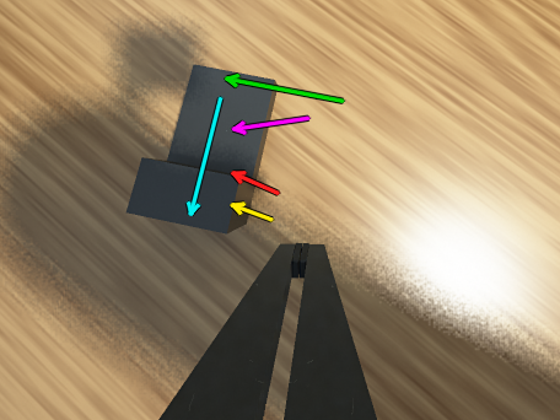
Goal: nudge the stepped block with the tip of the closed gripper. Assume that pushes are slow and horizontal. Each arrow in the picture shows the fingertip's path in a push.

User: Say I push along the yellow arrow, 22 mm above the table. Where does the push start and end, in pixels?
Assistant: From [271, 219] to [232, 205]

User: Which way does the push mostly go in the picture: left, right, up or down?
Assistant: left

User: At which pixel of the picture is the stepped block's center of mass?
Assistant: [210, 161]

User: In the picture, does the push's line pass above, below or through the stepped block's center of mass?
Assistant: Below it

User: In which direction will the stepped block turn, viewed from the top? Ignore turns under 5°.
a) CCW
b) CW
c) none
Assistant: b
